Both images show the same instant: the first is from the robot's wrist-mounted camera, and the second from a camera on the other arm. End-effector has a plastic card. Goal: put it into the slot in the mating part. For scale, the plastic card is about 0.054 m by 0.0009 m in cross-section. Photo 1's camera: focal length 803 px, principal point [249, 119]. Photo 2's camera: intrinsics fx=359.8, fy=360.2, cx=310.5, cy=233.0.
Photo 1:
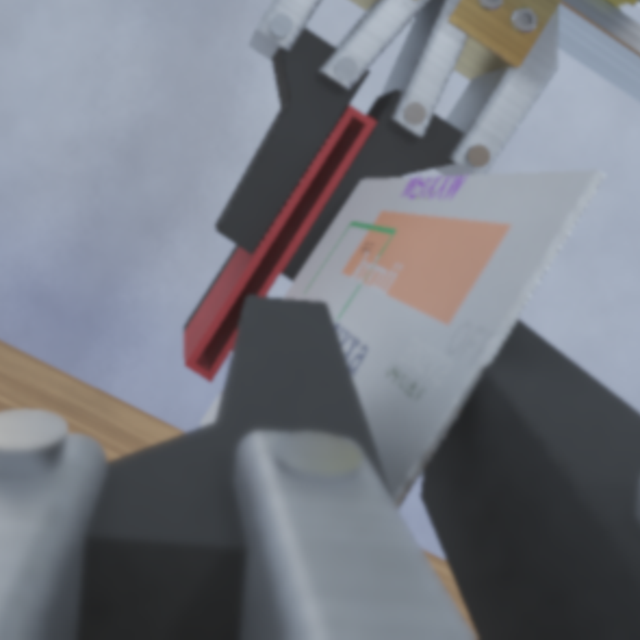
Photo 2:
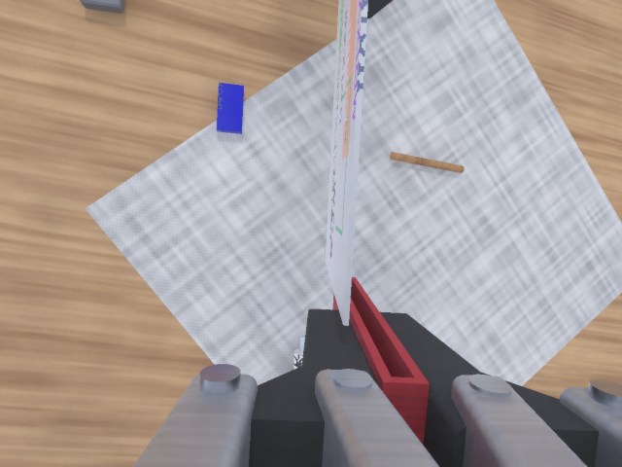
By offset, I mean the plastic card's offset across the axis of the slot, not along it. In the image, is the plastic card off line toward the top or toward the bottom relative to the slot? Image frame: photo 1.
Toward the bottom

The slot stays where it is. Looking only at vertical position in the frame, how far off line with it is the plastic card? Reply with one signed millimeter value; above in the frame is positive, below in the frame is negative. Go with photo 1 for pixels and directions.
-11 mm

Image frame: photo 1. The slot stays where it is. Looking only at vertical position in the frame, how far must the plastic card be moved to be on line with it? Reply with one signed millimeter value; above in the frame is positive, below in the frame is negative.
+11 mm

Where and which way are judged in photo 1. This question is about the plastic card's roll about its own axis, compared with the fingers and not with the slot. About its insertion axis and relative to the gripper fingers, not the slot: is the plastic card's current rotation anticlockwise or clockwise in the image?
clockwise

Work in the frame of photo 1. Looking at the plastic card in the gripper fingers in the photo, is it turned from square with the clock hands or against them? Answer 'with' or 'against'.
with

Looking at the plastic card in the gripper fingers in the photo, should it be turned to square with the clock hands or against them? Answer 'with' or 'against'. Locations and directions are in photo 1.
against
